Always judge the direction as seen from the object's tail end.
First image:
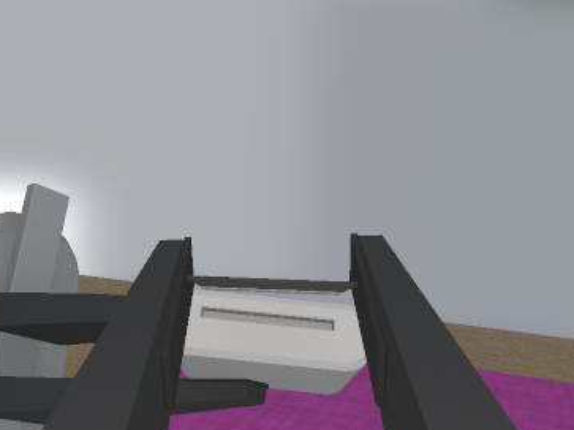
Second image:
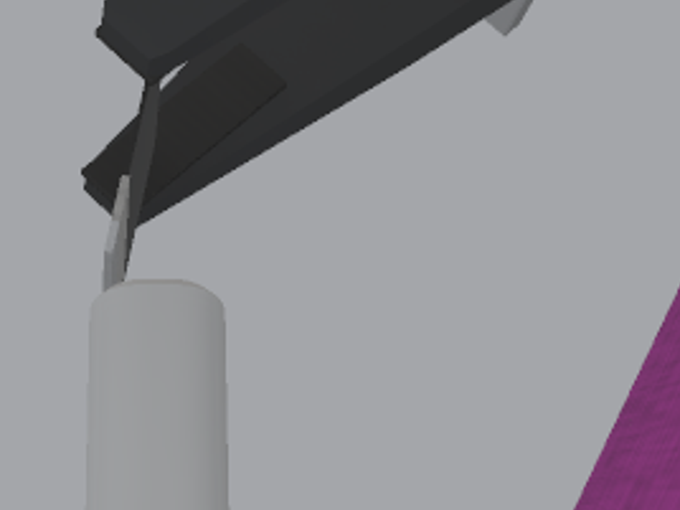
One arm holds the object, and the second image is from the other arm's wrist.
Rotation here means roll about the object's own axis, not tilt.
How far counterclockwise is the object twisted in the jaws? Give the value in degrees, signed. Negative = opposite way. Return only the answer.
-3.5
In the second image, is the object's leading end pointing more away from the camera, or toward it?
toward
